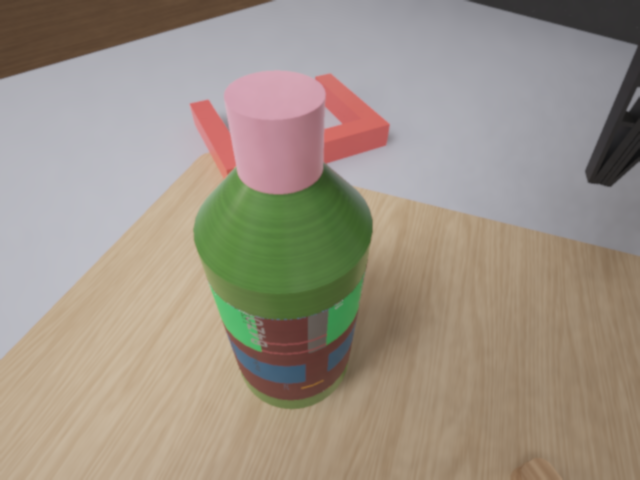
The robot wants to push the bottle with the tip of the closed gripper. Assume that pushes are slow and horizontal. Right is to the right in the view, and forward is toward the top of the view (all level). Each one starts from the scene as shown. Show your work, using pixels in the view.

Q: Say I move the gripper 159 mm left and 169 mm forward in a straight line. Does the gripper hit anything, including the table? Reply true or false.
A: Path of the gripper's tip: [597, 179] to [266, 27]
Height above the table: 115 mm to 115 mm
Nothing is in the way.
Answer: false

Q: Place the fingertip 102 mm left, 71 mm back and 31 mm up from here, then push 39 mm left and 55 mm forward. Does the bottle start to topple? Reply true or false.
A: Center of mass: [289, 290]
Path: [398, 260] to [260, 130]
The push is 146 mm up, and the edge of the base is 33 mm past the center of mass.
Tipping takes table friction over about 0.2, and most tables have more.
Answer: true

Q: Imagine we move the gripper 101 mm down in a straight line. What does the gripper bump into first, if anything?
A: Path of the gripper's tip: [597, 179] to [505, 303]
Height above the table: 115 mm to 15 mm
Nothing is in the way.
Answer: Nothing
